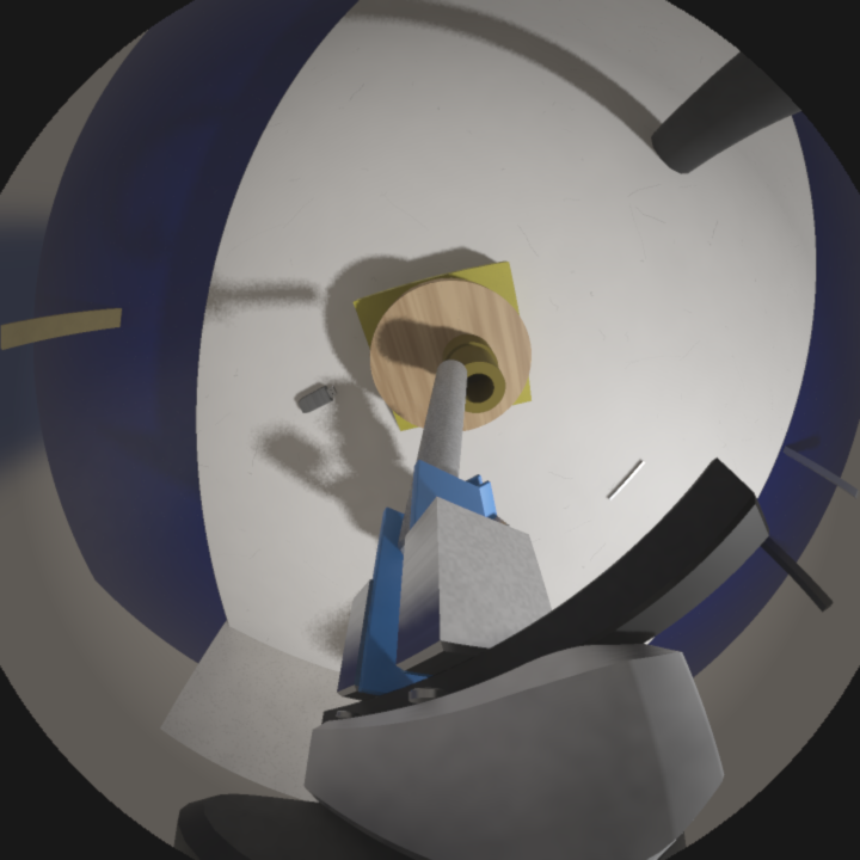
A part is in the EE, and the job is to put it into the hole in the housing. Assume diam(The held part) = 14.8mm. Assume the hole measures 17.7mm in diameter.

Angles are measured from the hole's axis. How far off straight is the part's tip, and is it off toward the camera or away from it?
7°, toward the camera
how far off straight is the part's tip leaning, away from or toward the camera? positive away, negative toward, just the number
-7°
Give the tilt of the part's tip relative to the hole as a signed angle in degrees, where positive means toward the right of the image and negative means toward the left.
+10°
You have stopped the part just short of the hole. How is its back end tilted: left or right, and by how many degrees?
Left, 10°
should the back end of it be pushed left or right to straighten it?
right
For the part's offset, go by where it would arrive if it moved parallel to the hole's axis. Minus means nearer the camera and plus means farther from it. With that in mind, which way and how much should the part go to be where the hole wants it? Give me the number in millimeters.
+16 mm
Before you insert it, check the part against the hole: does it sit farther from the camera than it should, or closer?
Closer
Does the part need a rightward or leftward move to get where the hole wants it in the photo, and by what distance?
Rightward, 11 mm
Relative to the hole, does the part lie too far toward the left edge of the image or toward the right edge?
It lies too far toward the left edge.
